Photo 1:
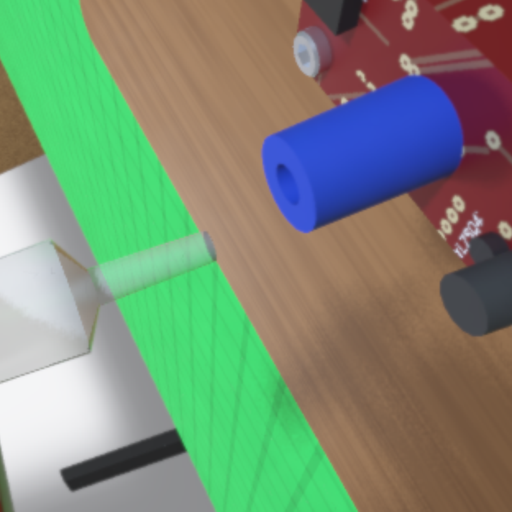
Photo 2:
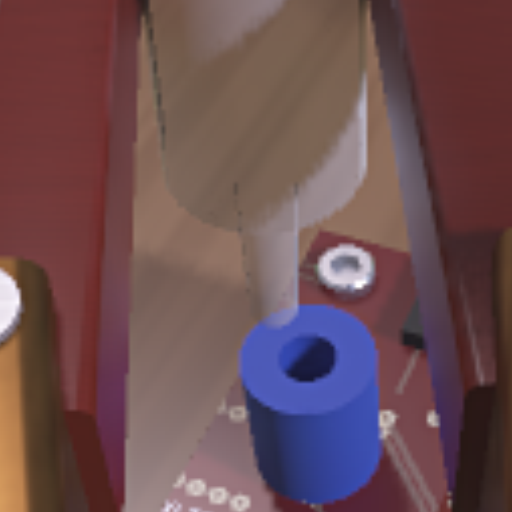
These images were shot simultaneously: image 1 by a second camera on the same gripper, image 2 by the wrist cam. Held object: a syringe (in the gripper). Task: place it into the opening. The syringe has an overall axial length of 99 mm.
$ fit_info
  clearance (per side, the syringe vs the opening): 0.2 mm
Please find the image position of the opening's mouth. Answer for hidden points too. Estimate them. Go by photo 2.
[307, 358]
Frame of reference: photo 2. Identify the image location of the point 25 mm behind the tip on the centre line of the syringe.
[259, 83]
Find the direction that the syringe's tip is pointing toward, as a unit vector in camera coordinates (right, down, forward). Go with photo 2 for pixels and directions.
[0.06, 0.82, 0.57]
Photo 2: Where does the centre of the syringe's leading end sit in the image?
[273, 308]
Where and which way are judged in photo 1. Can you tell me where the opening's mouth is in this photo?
[287, 184]
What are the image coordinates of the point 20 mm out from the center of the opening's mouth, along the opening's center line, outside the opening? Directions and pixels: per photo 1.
[125, 252]
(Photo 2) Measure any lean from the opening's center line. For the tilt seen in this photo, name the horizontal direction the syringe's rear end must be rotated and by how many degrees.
Left, 3°
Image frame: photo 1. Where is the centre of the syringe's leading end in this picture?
[209, 246]
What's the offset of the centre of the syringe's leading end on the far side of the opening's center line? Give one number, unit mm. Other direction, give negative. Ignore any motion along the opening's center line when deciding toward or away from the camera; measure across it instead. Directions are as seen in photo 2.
-2.4
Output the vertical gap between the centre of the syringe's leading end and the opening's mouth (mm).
10.8 mm
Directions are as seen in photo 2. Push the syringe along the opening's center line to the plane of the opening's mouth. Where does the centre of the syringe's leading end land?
[283, 383]
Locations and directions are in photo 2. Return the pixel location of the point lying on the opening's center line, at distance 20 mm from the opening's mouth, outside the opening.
[291, 210]
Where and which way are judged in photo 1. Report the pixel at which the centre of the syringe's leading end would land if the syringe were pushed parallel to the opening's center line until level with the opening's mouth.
[300, 209]
